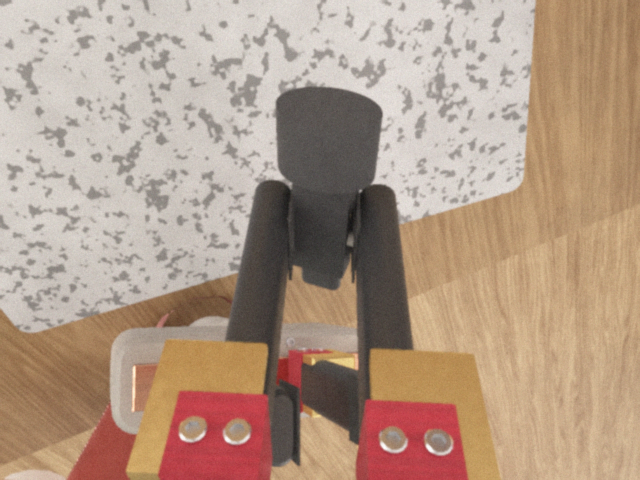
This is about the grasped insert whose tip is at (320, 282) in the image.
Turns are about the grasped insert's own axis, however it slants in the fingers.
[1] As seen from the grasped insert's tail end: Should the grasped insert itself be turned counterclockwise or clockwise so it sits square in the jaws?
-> Counterclockwise
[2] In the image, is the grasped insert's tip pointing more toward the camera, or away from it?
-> Away
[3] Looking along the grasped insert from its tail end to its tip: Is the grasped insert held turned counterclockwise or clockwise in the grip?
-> Clockwise
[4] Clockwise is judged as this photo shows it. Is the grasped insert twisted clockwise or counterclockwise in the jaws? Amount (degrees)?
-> Clockwise, 17.3 degrees
